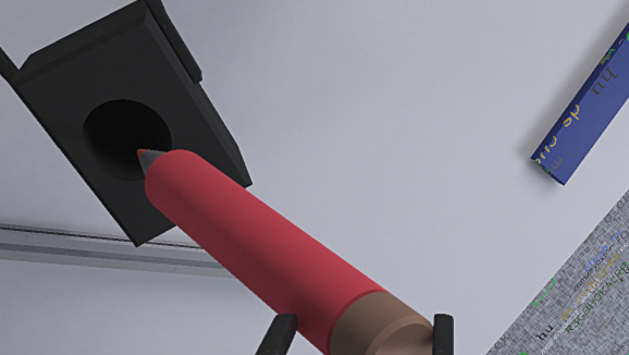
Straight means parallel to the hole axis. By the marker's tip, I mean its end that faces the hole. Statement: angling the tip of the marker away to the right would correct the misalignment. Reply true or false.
true
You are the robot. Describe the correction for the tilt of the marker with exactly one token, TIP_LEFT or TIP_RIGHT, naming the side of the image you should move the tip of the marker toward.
TIP_RIGHT
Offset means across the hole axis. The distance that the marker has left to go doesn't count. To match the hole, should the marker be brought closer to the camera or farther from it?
Closer
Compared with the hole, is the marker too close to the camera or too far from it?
Too far
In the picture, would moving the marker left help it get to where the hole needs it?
Yes
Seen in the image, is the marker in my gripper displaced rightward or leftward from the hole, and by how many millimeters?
Rightward, 3.0 mm
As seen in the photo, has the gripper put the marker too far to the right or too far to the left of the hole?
It has put it too far to the right.
